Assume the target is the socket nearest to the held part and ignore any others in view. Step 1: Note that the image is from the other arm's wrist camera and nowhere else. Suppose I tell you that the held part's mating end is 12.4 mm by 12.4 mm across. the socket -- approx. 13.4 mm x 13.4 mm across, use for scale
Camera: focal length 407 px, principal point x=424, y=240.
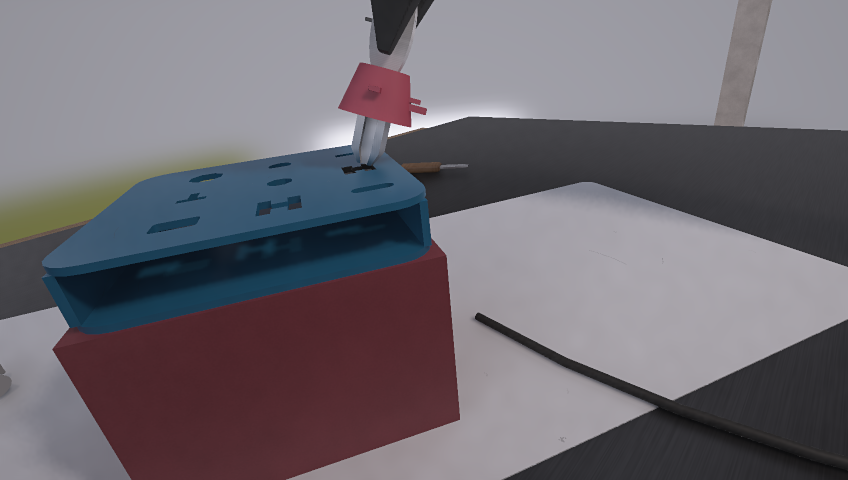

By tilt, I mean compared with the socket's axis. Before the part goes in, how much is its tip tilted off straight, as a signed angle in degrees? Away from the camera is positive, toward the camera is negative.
-4°
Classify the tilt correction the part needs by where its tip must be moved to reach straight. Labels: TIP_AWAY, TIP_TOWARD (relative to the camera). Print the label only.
TIP_AWAY
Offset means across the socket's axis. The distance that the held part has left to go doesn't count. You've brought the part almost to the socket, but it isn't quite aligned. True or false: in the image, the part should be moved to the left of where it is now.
True
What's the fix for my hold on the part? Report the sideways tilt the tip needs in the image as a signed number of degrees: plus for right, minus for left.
21°
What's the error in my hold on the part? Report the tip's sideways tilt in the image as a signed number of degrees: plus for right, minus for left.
-21°
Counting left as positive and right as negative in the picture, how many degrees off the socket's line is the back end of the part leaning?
-21°
